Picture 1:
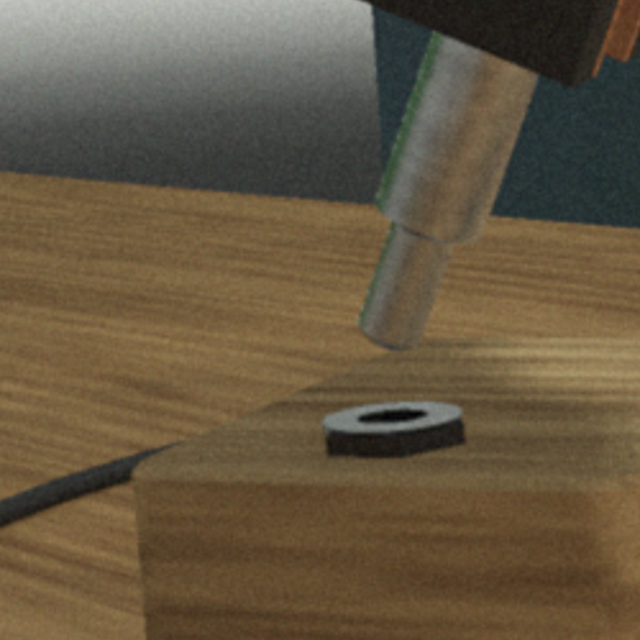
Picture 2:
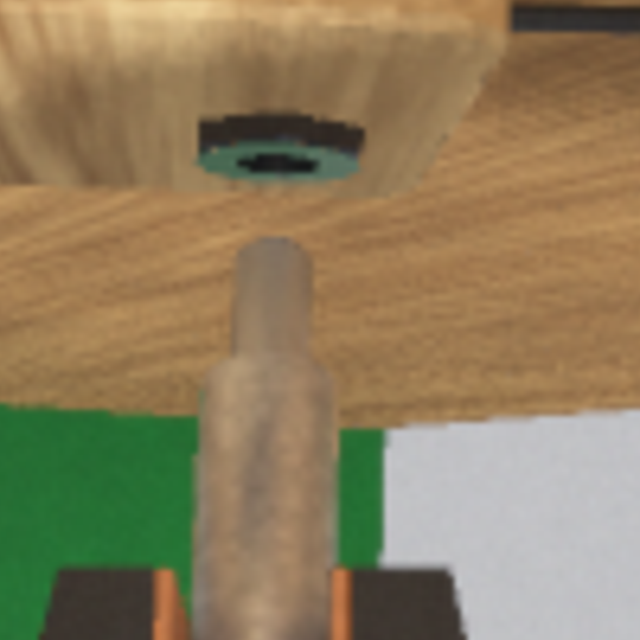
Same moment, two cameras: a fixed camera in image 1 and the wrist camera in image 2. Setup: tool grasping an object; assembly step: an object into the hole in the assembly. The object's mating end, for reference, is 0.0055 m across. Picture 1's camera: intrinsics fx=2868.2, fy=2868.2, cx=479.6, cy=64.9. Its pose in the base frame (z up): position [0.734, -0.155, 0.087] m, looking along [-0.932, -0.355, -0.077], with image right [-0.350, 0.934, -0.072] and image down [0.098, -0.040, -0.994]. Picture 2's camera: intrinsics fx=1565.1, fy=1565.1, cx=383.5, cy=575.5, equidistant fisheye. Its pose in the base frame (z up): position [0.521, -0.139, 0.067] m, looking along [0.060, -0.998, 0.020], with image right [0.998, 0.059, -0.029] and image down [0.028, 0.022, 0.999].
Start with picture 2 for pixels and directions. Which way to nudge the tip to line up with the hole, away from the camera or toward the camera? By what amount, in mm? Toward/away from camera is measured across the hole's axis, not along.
toward, 0.1 mm
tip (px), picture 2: (273, 252)
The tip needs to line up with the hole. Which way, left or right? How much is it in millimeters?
right, 0.1 mm
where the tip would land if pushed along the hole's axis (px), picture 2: (277, 164)
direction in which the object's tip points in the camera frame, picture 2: [-0.01, -0.92, 0.40]
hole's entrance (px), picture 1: (392, 417)
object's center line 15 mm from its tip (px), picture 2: (267, 441)
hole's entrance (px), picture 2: (277, 164)
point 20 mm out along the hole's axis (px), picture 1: (373, 175)
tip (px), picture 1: (385, 340)
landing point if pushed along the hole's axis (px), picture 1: (391, 416)
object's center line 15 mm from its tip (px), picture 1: (443, 174)
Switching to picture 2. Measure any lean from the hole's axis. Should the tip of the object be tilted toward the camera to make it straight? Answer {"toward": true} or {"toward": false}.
{"toward": true}
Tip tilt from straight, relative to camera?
25° away from the camera.
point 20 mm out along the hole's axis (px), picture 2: (267, 447)
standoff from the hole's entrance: 6.3 mm
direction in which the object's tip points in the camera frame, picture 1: [-0.32, 0.92, 0.23]
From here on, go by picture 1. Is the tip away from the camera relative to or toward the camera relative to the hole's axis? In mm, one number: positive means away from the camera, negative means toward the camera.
0.1
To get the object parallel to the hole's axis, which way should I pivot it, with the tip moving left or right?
right
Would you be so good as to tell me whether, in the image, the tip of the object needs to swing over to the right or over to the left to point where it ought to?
It needs to swing 22° over to the right.
